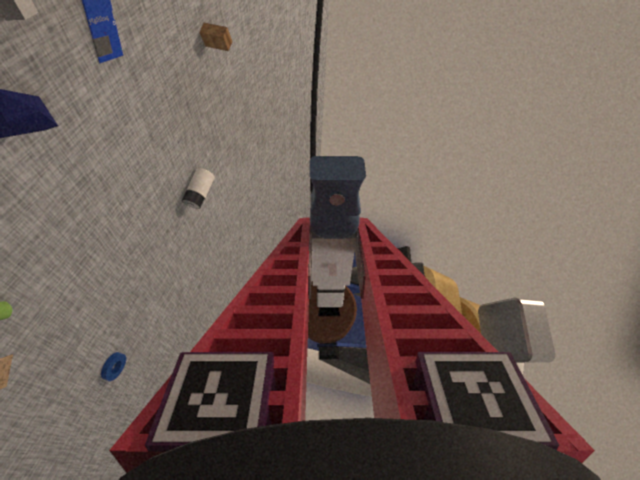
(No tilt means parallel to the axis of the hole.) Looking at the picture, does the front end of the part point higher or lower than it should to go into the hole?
lower
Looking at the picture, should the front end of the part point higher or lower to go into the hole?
higher
